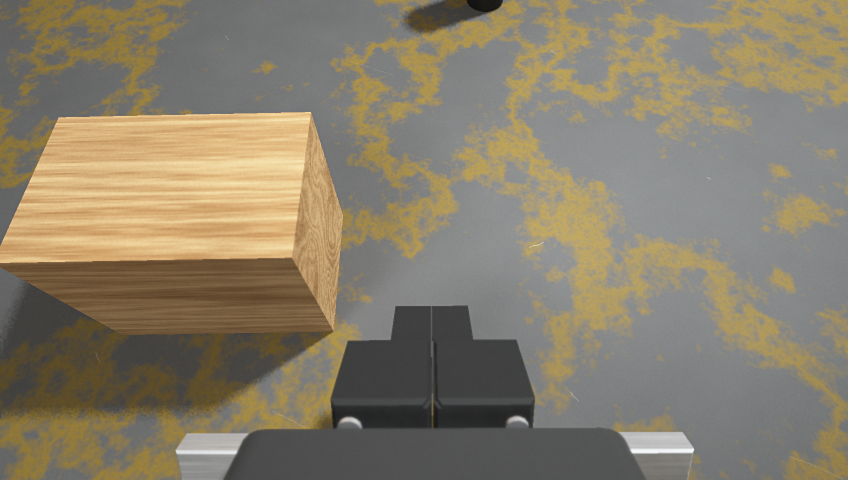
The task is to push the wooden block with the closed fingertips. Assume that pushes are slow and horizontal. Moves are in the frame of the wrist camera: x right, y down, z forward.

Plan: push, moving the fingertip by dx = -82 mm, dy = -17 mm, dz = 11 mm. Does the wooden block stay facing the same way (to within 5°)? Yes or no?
Yes

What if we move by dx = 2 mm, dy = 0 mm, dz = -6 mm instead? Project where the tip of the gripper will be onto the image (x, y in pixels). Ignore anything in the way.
[439, 340]

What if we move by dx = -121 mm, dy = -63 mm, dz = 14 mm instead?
[73, 142]
